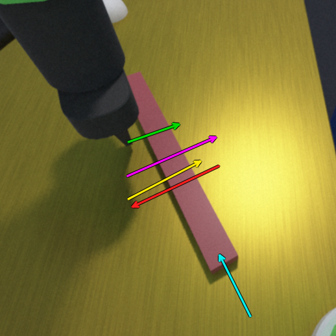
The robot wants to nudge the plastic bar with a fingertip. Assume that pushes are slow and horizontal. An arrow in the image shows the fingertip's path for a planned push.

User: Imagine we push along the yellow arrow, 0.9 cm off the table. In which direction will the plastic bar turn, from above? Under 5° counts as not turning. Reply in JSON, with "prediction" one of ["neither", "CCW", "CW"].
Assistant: {"prediction": "CCW"}

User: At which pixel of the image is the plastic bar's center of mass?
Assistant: (169, 154)

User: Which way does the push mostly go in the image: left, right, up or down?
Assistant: right

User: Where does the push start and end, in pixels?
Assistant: From (128, 199) to (200, 161)
